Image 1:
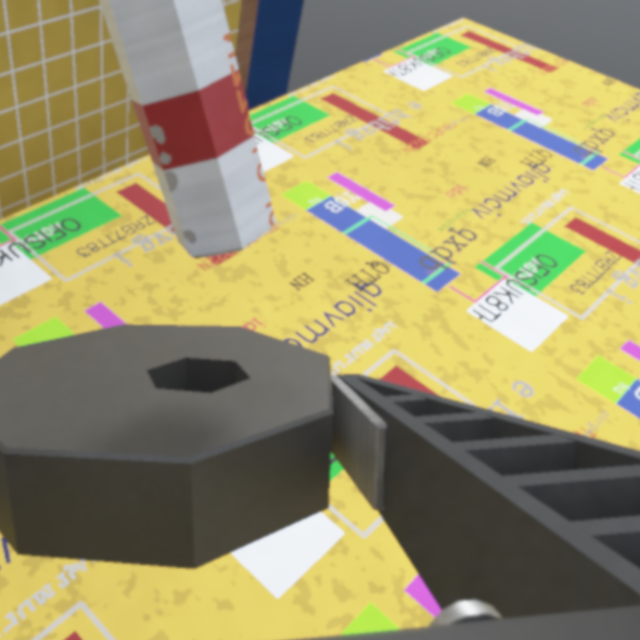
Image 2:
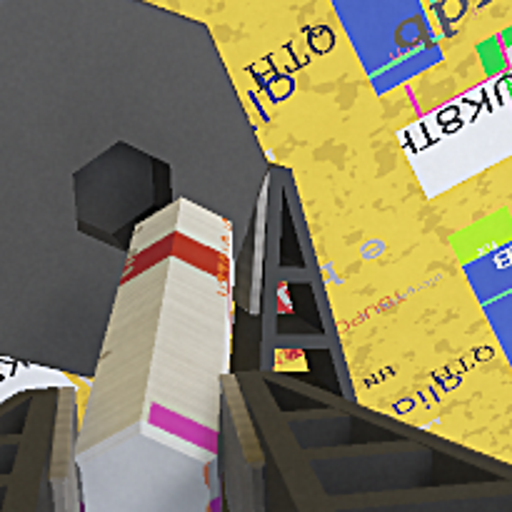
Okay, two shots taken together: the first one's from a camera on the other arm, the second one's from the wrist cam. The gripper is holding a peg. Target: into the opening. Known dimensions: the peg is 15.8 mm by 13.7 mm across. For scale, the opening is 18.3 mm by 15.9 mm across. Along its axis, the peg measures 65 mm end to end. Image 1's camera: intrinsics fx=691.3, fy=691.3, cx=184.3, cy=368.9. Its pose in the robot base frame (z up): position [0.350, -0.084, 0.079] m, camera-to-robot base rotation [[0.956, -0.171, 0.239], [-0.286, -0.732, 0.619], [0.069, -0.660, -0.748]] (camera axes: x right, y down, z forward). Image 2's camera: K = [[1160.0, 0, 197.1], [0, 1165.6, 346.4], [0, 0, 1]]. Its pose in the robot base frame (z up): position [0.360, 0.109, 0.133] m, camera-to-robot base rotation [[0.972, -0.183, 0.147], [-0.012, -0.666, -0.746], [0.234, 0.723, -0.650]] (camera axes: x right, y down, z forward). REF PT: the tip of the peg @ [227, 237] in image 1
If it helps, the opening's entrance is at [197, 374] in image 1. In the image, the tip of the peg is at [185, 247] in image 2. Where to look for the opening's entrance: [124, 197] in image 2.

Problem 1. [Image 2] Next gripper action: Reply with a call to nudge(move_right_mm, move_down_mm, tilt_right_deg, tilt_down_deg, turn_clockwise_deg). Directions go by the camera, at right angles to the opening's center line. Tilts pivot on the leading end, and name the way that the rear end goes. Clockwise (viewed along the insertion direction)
nudge(-4.6, -3.4, 17, -9, 1)
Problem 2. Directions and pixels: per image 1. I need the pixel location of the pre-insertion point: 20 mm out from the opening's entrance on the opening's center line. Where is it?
[194, 254]
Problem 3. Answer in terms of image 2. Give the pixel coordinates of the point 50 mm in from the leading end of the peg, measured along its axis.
[158, 420]
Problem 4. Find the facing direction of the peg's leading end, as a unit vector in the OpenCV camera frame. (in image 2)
[0.05, -0.44, 0.90]
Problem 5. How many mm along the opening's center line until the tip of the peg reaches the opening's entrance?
23 mm
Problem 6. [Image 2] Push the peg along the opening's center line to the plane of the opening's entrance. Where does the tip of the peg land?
[152, 217]
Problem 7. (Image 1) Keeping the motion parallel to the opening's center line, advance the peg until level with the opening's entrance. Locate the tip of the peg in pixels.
[229, 378]
